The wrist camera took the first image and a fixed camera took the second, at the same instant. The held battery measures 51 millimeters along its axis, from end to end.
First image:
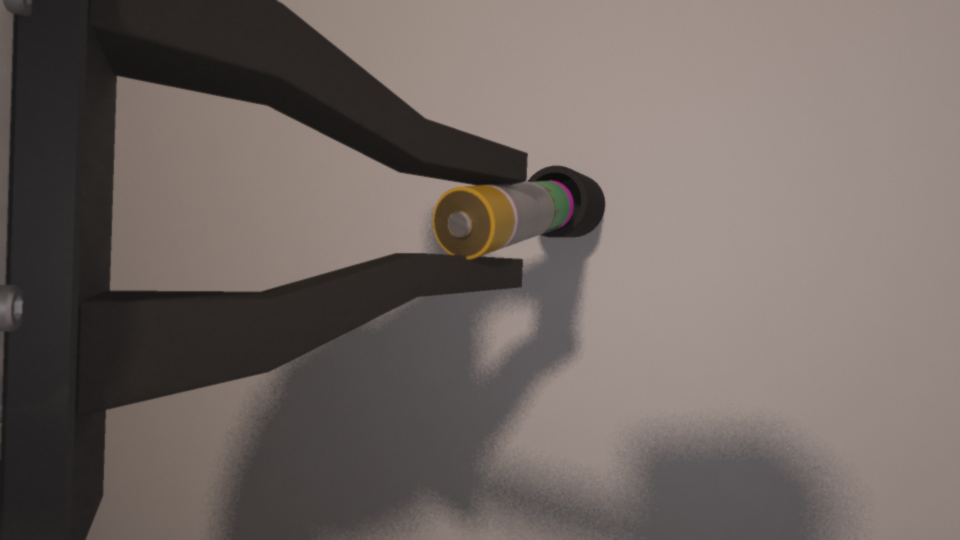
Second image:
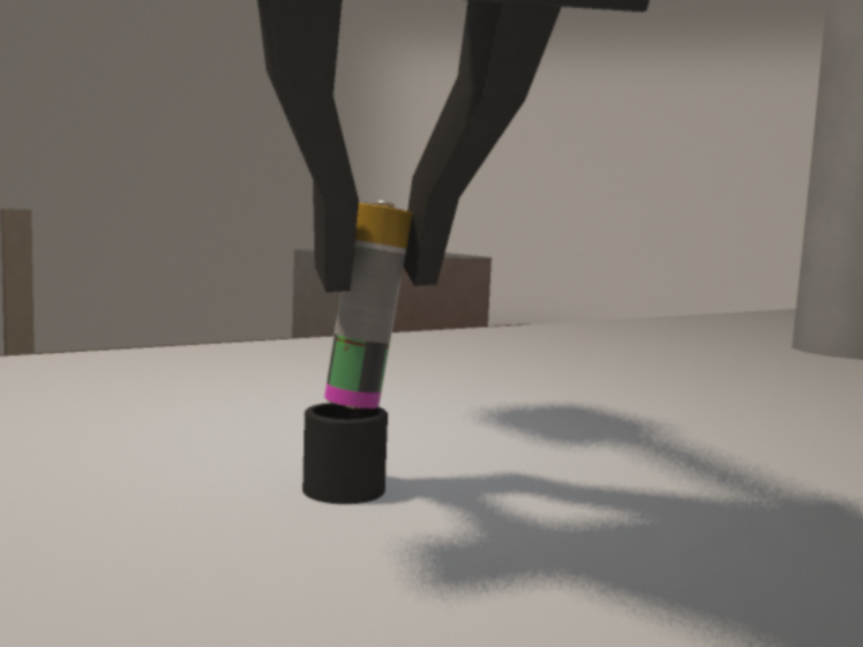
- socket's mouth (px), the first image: (552, 201)
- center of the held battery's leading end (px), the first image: (550, 205)
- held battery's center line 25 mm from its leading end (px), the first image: (514, 212)
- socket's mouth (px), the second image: (346, 410)
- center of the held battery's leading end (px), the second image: (351, 402)
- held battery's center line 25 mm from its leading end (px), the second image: (367, 305)
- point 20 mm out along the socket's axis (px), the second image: (349, 333)
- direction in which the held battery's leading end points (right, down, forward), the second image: [-0.17, 0.98, 0.08]
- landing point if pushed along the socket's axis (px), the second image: (351, 410)
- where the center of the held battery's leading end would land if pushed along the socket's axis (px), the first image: (552, 205)

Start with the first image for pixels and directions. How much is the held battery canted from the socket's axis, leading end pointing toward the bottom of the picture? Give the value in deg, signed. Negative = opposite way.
-8

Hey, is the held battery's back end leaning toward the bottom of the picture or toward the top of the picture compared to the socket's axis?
down

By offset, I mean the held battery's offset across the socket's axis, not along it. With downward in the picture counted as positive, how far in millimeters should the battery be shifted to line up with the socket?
-1.2 mm

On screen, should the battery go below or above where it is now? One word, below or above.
above
